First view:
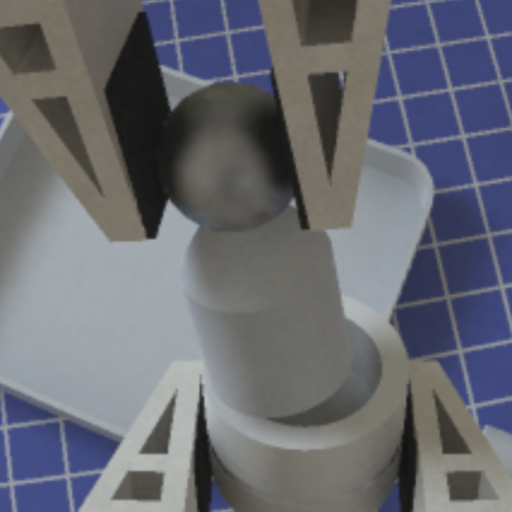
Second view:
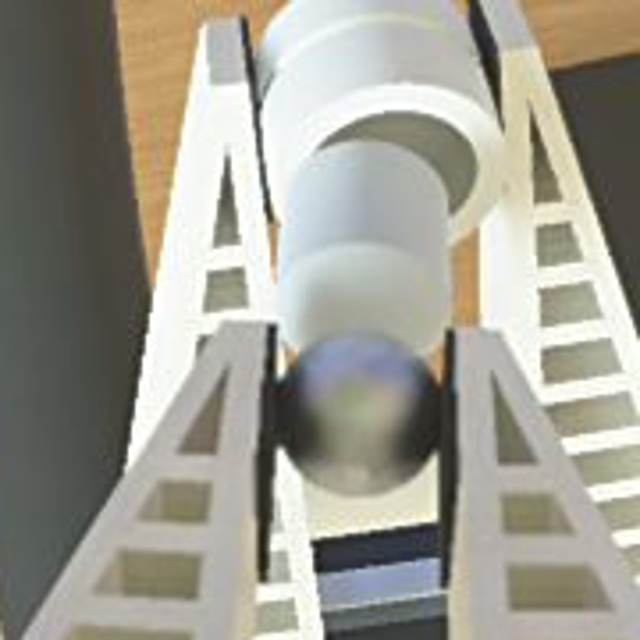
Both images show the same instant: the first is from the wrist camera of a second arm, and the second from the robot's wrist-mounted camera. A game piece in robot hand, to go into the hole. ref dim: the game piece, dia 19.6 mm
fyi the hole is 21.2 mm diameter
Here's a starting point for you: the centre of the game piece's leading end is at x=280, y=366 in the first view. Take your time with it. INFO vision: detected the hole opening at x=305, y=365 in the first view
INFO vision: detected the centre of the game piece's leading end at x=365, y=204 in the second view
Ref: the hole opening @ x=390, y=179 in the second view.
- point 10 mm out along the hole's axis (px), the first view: x=305, y=316
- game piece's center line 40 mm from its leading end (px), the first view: x=222, y=120
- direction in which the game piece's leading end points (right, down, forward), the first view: [0.15, 0.82, 0.55]
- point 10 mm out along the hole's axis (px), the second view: x=403, y=236
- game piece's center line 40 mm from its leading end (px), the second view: x=357, y=449
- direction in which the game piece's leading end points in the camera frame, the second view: [-0.01, -0.52, 0.86]
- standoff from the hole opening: 0.2 cm
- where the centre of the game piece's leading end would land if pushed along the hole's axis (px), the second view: x=363, y=193
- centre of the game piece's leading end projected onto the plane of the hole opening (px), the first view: x=280, y=375
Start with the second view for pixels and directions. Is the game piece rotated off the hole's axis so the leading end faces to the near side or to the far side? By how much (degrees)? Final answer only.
far side, 6°
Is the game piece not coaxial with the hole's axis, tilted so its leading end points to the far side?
yes
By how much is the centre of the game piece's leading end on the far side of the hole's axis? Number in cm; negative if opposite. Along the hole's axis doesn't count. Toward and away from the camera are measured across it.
0.1
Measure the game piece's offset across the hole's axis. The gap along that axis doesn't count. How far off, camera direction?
1 mm too far from the camera.
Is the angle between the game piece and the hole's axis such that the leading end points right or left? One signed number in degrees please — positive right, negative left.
8
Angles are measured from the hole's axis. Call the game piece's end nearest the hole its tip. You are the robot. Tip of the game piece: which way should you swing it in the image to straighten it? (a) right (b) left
b
